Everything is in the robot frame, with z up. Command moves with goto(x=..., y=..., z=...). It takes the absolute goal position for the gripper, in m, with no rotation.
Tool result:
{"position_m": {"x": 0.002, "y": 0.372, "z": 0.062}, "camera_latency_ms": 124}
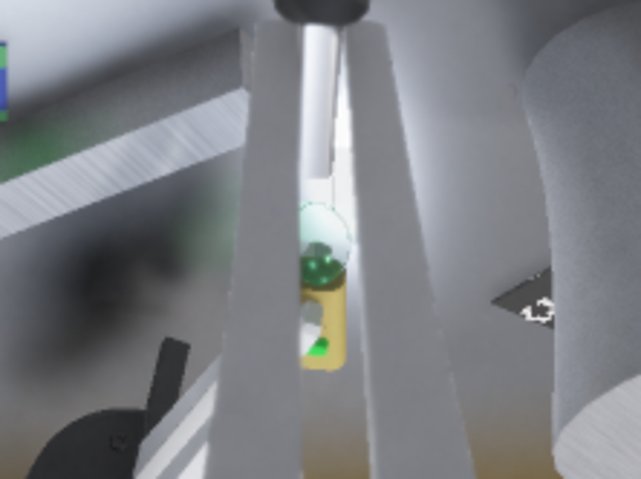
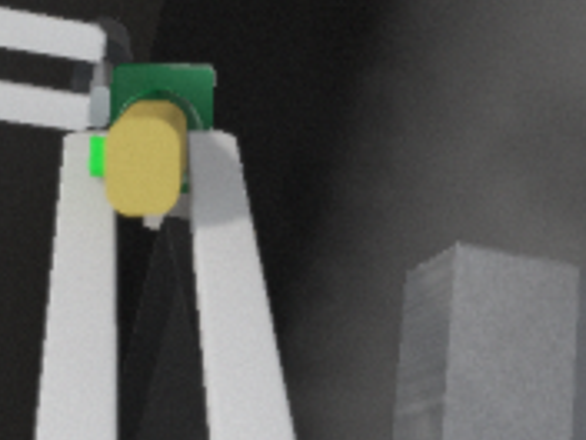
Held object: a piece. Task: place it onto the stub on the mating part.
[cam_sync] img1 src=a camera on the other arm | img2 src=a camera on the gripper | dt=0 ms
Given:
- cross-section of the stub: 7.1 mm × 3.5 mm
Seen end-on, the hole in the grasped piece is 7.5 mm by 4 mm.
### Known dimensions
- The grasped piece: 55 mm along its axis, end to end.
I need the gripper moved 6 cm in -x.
goto(x=-0.058, y=0.372, z=0.062)
